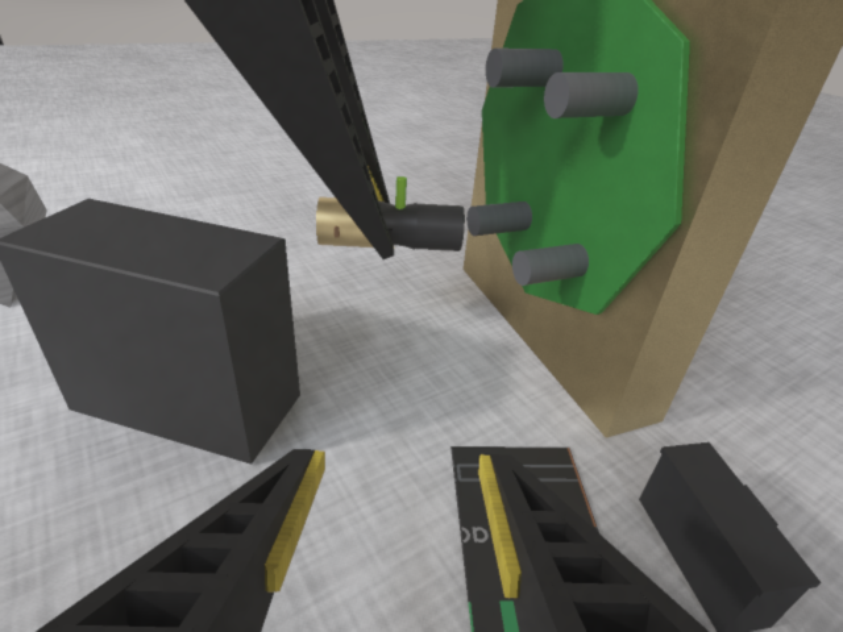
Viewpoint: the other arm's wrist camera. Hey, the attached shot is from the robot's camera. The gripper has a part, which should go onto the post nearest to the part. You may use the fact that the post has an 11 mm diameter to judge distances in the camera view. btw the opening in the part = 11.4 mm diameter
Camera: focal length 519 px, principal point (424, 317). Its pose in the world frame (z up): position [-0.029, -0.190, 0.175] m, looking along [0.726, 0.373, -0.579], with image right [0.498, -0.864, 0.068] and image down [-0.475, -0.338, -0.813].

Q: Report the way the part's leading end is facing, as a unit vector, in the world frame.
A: [0.52, -0.85, 0.00]

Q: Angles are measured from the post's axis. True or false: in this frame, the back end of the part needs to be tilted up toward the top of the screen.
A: False

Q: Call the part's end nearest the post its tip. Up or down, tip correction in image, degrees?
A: Up 9°

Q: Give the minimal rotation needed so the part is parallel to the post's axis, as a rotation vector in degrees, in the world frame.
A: [0, 0, 20]

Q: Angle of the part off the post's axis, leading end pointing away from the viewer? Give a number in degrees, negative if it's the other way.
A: -18

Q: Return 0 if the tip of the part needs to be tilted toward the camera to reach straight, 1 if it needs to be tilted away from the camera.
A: 1

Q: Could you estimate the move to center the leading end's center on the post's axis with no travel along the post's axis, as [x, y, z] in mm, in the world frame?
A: [5.0, 6.2, -1.7]

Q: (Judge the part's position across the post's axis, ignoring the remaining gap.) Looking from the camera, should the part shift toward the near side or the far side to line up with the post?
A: Far side

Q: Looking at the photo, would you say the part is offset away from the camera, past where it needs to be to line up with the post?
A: No

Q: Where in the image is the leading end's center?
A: (461, 228)

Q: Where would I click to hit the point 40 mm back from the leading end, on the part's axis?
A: (346, 222)

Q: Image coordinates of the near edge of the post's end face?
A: (479, 220)

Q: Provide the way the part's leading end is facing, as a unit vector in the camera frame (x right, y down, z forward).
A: [1.00, 0.04, 0.06]

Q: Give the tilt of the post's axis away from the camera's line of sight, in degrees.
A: 64 deg

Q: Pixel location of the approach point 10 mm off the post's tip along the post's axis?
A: (448, 224)

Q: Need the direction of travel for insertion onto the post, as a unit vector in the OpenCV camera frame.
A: [0.93, -0.16, 0.33]

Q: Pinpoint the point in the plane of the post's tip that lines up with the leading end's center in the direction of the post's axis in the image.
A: (483, 226)
